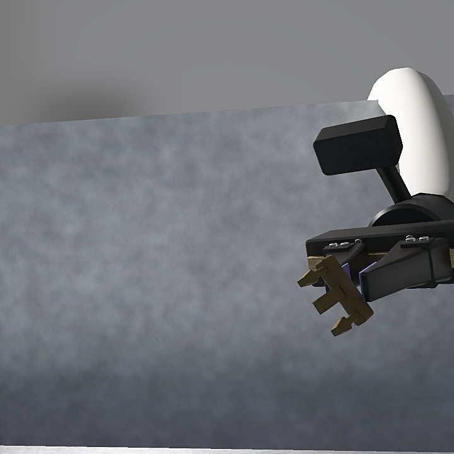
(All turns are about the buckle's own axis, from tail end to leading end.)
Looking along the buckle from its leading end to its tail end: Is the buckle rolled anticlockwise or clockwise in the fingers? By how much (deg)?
30° anticlockwise
